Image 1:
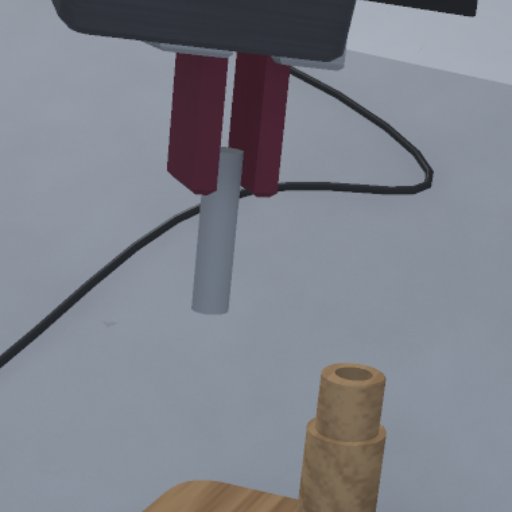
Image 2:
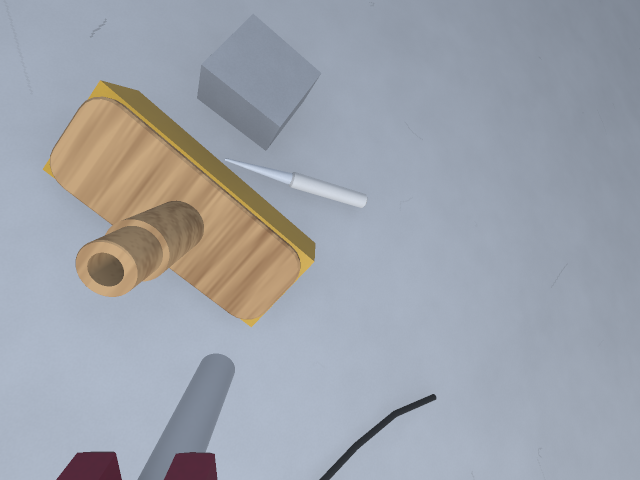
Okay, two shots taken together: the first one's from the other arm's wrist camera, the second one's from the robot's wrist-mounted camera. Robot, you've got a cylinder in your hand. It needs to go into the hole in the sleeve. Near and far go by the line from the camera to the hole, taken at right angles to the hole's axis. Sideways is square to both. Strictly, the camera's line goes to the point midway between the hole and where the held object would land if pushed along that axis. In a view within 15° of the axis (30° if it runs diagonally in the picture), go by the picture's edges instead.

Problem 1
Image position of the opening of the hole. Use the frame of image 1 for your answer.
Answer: [354, 373]

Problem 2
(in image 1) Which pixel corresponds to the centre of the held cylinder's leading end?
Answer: [210, 309]

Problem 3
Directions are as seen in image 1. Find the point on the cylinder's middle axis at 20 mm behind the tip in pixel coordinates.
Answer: [216, 233]

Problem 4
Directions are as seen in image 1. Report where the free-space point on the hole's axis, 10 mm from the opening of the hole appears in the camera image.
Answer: [358, 336]

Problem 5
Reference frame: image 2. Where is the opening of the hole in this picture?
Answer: [105, 269]

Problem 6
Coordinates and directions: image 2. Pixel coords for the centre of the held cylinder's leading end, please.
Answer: [217, 368]

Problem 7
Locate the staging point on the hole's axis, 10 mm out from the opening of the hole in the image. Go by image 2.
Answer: [79, 285]

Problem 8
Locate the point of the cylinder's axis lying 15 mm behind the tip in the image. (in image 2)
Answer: [196, 415]

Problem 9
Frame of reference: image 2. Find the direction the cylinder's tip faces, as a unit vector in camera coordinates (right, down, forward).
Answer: [0.00, -0.29, 0.96]

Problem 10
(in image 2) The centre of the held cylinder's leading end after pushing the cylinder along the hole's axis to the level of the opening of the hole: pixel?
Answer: [228, 344]

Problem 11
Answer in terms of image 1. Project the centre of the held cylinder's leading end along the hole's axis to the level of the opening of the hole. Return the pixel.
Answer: [206, 348]

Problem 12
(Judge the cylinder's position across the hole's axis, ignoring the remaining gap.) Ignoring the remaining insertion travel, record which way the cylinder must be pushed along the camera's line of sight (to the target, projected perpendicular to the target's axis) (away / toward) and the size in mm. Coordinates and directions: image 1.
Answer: Toward, 9.5 mm

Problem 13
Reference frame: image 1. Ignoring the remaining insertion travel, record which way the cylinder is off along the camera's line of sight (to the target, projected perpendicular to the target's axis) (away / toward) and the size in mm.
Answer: Away, 9.5 mm

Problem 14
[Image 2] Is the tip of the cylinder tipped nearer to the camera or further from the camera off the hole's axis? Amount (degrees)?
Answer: 0°
